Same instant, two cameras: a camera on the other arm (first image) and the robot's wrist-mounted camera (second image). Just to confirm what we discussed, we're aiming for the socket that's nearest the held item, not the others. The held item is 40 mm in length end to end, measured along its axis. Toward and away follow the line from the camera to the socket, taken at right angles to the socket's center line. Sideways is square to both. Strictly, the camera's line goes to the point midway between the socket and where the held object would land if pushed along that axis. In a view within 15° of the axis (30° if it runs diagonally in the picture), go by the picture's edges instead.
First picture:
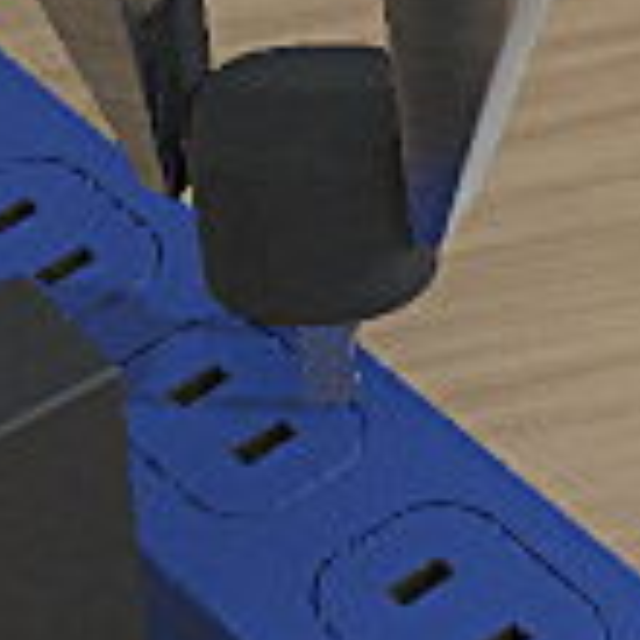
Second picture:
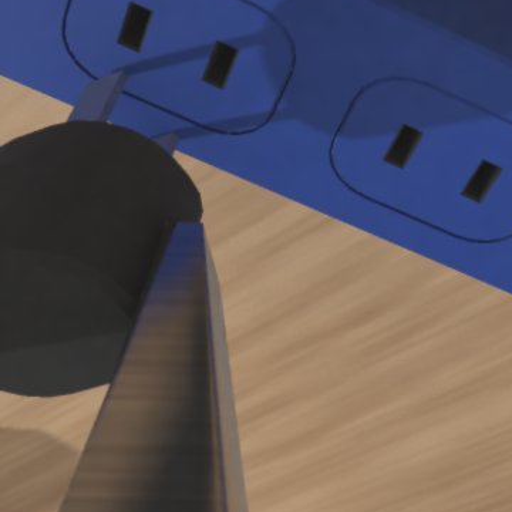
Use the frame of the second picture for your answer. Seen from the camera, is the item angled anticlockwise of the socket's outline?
No
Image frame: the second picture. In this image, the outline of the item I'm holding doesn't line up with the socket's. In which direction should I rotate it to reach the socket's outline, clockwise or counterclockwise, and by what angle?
Counterclockwise, 40°.
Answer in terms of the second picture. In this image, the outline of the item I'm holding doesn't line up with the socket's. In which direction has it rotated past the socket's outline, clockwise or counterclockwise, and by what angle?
Clockwise, 40°.
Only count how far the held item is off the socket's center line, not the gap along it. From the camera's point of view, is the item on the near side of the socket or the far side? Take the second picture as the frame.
The far side.
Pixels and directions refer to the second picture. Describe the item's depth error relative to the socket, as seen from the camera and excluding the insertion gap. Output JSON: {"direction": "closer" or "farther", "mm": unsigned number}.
{"direction": "farther", "mm": 14.3}
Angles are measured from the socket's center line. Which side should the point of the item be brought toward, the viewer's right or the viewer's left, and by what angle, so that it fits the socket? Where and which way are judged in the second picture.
The viewer's right, 6°
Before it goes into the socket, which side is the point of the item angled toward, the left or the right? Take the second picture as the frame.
It's angled toward the left.
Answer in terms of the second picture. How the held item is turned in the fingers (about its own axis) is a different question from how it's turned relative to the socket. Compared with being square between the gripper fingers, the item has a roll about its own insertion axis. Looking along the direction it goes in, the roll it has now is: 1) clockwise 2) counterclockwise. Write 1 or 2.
2
